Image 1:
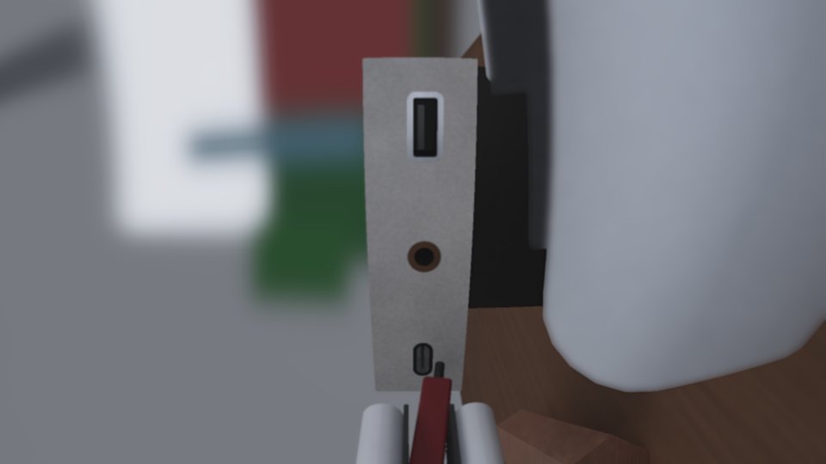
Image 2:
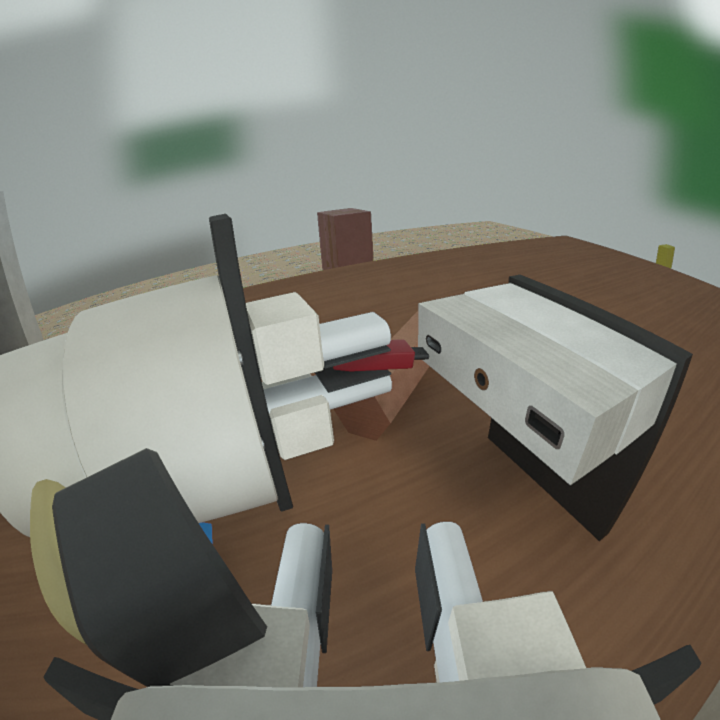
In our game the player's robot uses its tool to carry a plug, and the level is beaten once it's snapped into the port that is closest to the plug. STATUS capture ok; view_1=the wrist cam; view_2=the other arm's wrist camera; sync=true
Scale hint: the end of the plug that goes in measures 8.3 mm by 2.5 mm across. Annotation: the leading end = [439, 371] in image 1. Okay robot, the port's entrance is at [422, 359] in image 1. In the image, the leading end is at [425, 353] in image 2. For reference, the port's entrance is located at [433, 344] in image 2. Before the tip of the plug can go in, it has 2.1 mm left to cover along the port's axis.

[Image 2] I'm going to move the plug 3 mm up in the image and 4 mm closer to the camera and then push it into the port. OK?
Not yet. Tilt the plug's tail end 12° down in the image and 5° closer to the camera, pivoting on its leading end. Then make that move, and guide it straight in.
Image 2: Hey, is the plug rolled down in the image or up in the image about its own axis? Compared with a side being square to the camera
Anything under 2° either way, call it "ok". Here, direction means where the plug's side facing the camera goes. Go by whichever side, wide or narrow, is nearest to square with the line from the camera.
Down
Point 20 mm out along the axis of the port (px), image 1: [424, 412]
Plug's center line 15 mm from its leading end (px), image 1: [433, 417]
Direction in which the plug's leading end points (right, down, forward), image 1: [0.14, -0.49, 0.86]
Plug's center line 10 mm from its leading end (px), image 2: [401, 353]
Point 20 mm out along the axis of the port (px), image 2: [387, 356]
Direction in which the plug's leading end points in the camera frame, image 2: [0.97, -0.04, 0.23]
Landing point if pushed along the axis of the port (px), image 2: [430, 351]
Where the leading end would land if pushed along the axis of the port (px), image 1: [439, 366]
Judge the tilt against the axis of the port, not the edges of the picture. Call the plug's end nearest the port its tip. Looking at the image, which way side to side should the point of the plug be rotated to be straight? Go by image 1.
Left
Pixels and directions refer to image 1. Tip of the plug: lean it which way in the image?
Left
